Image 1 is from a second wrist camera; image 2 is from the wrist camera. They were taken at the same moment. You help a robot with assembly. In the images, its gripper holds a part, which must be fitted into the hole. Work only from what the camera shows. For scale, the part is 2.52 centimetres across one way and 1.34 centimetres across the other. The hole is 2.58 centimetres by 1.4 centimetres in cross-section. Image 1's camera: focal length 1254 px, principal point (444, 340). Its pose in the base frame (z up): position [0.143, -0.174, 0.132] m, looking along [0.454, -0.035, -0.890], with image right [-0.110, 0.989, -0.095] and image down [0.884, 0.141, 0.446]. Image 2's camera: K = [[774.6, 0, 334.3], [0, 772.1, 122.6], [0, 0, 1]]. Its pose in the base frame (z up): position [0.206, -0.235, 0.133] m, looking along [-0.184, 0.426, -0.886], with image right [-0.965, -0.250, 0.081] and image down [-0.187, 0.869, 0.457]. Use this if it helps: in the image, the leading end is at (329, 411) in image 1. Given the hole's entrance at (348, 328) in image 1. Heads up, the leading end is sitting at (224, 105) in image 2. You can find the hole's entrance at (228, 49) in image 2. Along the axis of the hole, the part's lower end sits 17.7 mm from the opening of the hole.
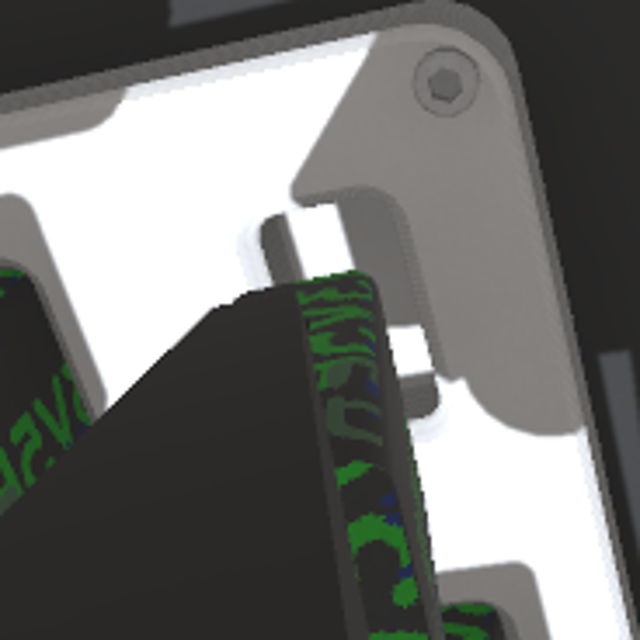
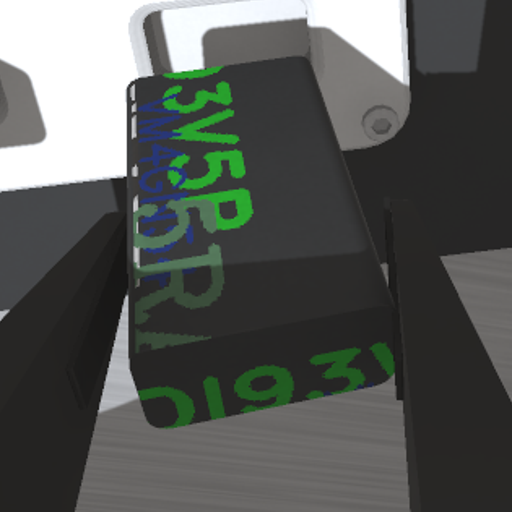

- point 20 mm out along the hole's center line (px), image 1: (311, 426)
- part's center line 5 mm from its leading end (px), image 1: (329, 432)
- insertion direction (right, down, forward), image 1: [0.10, -0.45, 0.89]
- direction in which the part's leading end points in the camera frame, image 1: [-0.07, -0.30, 0.95]
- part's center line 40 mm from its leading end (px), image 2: (265, 341)
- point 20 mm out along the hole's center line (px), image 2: (222, 104)
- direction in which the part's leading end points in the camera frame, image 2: [-0.21, -0.61, 0.77]
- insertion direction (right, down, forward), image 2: [-0.08, -0.46, 0.89]
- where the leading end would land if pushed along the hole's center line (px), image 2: (229, 57)
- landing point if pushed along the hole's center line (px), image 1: (360, 326)

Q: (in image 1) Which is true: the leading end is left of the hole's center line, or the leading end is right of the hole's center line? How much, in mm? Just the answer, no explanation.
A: right, 1.1 mm

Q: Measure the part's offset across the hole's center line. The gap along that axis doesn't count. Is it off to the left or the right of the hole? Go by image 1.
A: right

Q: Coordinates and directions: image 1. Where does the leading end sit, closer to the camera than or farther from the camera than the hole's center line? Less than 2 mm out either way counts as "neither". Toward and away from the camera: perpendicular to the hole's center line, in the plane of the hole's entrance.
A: neither

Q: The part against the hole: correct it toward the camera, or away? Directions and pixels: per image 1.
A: away

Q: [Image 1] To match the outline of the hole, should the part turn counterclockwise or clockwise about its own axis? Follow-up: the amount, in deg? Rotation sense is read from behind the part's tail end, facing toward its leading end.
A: counterclockwise, 2 degrees

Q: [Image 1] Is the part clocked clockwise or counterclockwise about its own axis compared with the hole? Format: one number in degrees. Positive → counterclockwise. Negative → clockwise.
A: -2

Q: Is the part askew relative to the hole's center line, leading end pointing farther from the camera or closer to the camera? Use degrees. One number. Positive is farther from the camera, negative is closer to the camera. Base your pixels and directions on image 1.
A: +12

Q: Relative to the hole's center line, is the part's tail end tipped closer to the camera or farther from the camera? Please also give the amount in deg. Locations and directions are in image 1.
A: closer, 12 degrees

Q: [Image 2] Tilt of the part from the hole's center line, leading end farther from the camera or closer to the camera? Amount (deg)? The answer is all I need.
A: closer, 10 degrees

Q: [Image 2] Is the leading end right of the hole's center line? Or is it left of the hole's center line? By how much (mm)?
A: right, 0.3 mm
